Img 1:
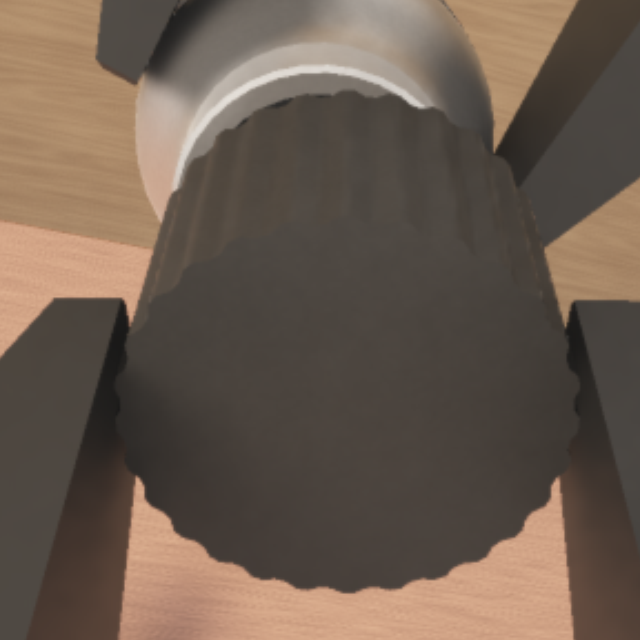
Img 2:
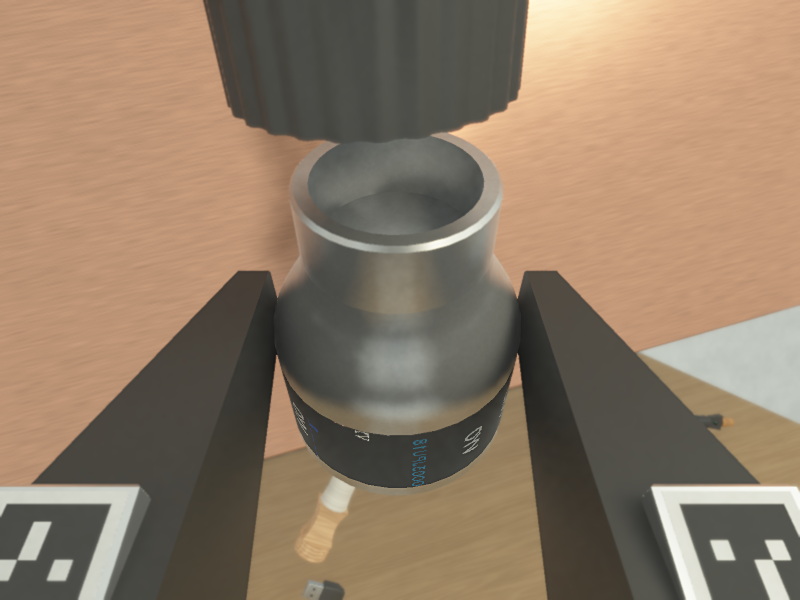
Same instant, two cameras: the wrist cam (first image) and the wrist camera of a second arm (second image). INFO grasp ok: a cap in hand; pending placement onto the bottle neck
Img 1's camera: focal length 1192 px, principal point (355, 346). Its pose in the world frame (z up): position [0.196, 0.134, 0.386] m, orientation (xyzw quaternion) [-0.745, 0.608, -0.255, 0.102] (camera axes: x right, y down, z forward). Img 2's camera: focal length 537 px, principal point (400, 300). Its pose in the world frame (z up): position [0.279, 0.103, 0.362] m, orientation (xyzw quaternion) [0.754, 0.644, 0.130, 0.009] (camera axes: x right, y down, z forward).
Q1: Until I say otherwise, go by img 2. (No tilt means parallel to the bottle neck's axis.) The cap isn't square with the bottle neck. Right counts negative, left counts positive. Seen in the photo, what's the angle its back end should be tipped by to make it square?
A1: -2°
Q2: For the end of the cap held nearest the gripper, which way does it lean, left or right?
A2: left
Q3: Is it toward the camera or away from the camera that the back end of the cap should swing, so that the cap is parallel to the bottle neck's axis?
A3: toward
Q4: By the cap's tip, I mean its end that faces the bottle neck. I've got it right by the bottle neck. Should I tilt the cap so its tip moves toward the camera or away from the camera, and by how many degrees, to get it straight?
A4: Tip away from the camera, 9°
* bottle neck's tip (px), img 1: (320, 216)
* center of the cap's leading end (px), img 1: (349, 272)
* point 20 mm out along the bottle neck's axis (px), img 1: (323, 279)
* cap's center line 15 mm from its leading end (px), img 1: (348, 351)
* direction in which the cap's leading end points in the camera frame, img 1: [0.00, -0.55, 0.84]
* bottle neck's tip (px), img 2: (395, 177)
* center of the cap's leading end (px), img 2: (374, 86)
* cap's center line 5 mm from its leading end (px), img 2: (371, 47)
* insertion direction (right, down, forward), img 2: [0.00, 0.68, 0.73]
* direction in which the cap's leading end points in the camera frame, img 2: [0.04, 0.78, 0.63]
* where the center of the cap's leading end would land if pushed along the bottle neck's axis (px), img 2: (377, 179)
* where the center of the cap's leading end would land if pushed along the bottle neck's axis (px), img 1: (343, 224)
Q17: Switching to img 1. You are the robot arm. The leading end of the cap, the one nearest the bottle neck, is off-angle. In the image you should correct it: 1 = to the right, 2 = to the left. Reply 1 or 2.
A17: 2
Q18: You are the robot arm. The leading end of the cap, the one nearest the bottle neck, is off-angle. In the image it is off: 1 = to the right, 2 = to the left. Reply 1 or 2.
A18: 1
